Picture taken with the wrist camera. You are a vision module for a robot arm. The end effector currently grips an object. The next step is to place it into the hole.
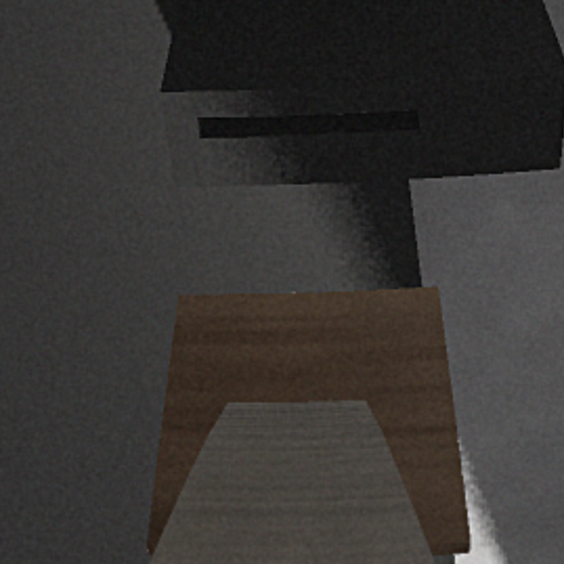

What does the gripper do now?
It's lined up and straight, so push it straight in.
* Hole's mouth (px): (309, 125)
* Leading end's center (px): (308, 297)
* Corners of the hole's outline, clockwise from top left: (198, 118), (420, 110), (419, 129), (200, 137)
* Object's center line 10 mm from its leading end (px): (308, 352)
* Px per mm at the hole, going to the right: 5.9
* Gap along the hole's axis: 39.5 mm
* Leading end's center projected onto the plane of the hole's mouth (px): (308, 125)
